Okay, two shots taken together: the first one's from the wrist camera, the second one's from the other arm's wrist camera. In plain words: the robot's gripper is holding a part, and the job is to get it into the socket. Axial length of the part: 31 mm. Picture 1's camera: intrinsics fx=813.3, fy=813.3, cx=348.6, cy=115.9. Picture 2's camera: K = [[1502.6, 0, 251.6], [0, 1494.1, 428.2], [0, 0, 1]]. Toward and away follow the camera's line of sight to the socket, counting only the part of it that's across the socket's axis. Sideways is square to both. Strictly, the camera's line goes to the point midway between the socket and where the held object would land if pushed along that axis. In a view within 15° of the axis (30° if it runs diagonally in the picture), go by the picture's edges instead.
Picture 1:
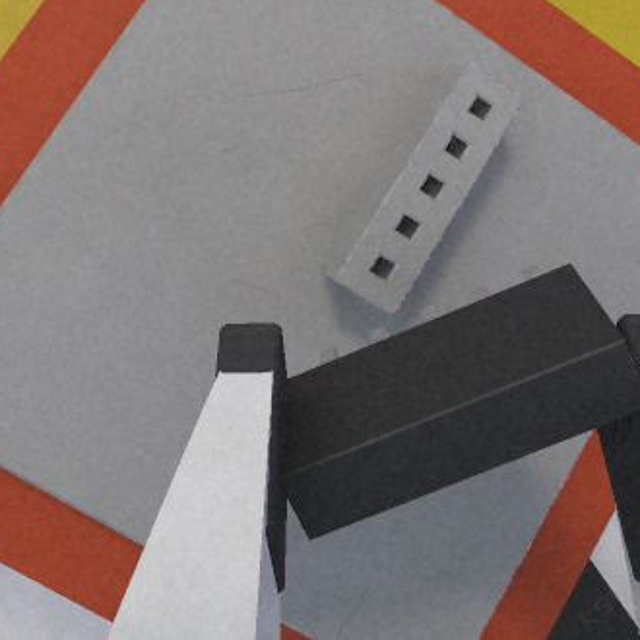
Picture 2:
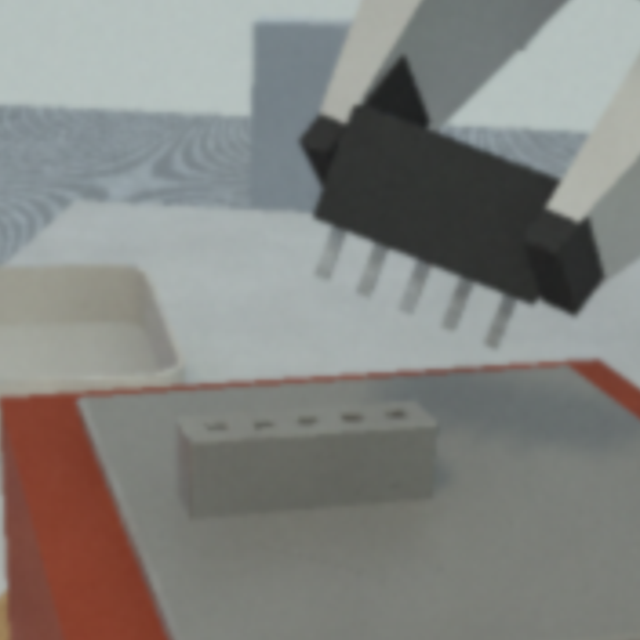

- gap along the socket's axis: 17.2 mm
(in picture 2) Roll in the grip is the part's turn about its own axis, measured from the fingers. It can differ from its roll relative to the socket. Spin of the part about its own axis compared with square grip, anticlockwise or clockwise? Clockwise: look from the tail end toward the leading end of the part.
anticlockwise
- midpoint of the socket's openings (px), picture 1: [433, 187]
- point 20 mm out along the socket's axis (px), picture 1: [475, 192]
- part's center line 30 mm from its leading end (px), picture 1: [462, 441]
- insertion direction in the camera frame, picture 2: [-0.02, 0.93, 0.37]
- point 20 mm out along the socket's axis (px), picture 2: [312, 309]
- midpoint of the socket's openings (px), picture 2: [307, 419]
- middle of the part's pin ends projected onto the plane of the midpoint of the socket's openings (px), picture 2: [399, 403]
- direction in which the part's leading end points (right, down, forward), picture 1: [-0.02, -0.22, 0.97]
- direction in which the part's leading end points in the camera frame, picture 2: [-0.33, 0.90, 0.27]
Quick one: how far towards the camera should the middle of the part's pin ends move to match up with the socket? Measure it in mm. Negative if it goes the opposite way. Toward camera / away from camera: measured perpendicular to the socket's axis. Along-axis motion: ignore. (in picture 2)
10.4
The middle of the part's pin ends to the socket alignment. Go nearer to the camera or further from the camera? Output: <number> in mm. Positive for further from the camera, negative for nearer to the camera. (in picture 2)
-10.4
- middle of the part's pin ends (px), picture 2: [404, 311]
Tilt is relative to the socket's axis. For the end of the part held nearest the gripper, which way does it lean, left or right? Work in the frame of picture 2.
right
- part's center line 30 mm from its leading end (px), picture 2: [469, 148]
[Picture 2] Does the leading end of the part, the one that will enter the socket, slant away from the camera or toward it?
toward
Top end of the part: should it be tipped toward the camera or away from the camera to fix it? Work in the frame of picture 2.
toward
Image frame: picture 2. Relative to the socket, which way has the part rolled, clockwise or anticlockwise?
clockwise
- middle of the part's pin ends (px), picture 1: [430, 315]
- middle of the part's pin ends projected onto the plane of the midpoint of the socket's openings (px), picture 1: [399, 295]
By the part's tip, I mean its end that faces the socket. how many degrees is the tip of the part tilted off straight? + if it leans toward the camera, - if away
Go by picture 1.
-4°
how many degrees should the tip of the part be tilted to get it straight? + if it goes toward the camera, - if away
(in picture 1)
+4°
